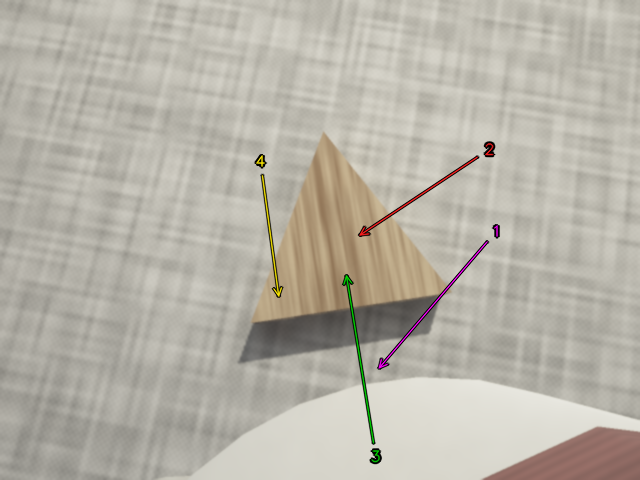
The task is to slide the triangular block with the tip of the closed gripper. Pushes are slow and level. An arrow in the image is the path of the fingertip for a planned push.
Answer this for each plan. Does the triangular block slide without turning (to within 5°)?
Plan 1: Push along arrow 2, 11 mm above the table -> Yes
